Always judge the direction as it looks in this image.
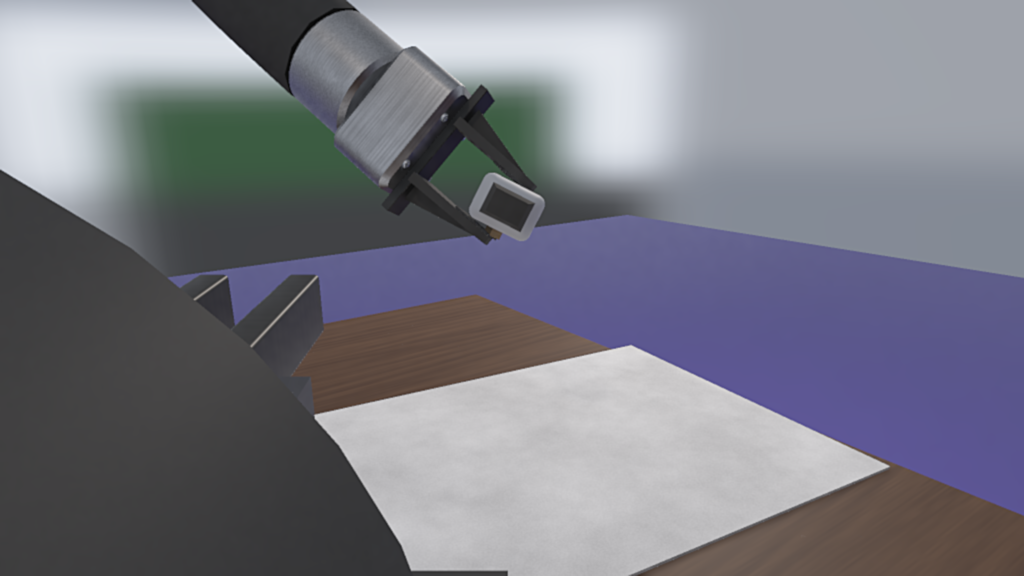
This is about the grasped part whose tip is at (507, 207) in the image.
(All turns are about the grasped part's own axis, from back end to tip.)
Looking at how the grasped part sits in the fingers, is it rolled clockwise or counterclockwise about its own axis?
Counterclockwise
